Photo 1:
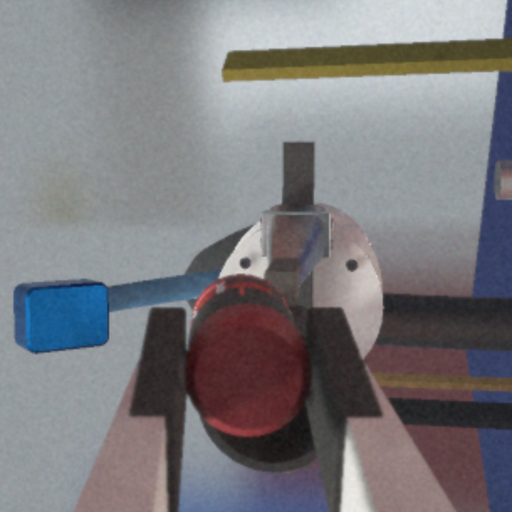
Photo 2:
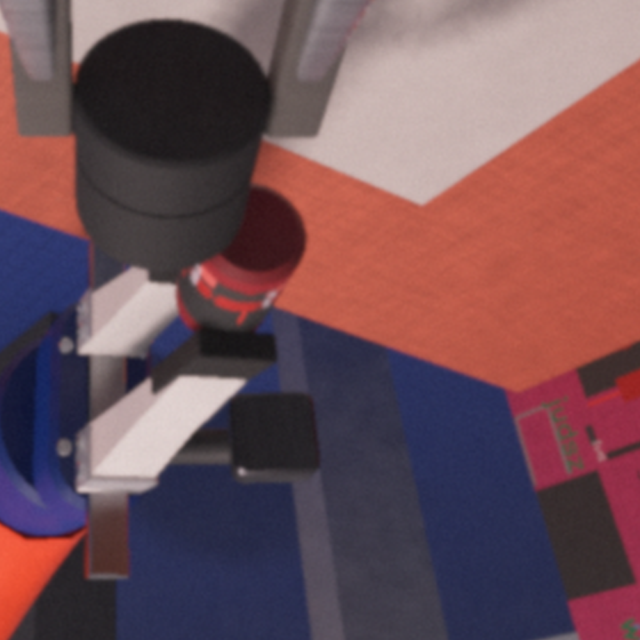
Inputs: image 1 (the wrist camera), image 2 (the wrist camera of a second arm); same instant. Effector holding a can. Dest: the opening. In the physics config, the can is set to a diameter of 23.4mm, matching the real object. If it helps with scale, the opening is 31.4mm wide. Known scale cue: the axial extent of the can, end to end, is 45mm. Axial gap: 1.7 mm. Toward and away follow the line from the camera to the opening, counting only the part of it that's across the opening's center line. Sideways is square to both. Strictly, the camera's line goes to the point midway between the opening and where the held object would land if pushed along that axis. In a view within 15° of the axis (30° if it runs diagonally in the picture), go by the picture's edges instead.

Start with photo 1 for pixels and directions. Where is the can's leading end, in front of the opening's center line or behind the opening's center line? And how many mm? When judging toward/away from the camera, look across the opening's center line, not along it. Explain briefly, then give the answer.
Photo 1: leading end at [240, 320], opening at [269, 400]
Photo 2: leading end at [254, 228], opening at [159, 196]
Let g be the gap along the axis, d the offset away from photo 1's camera, and s the offset to the right in photo 1
s ≈ -13.7 mm
In photo 1 it looks -15.8 mm out along the axis: 0.3 g + 0.95 d + 0.11 s = -15.8
In photo 2 it looks 4.4 mm out along the axis: 0.56 g + 0.41 d - 0.72 s = 4.4
Solving: g = 1.6 mm, d = -15.6 mm
Answer: In front, 15.6 mm
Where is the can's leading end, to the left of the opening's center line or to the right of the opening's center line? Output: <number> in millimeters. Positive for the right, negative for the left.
-13.7
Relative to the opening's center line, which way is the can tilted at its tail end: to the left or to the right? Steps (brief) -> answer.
Leading end at [240, 320]
30 mm back along its center line: [245, 354]
If it were straight, that would be at [222, 349]
The difference has a component of 23.1 px to the right
At about 5.02 px/mm, that's 23.1 / 5.02 = 4.6 mm
Its tail end leans asin(4.6 / 30) = 9° that way, so its leading end points to the left
Answer: Right
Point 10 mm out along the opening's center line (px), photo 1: [266, 413]
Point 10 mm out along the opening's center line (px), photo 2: [157, 221]
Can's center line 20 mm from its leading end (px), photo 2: [237, 263]
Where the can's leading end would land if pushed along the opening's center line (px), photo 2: [255, 224]
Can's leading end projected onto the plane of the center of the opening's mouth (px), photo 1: [241, 319]
